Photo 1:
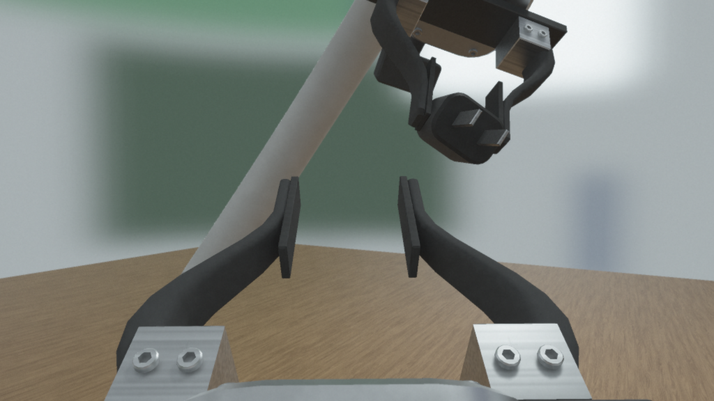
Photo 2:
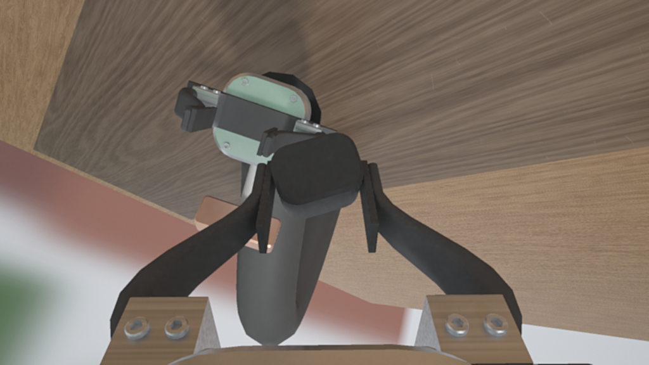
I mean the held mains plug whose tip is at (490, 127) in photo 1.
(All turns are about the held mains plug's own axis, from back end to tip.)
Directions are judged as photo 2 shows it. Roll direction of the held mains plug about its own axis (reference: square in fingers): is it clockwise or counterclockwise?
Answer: counterclockwise
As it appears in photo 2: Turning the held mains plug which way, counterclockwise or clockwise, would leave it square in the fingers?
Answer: clockwise
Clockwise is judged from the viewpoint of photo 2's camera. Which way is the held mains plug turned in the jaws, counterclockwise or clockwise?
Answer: counterclockwise
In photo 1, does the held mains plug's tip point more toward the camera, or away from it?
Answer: toward
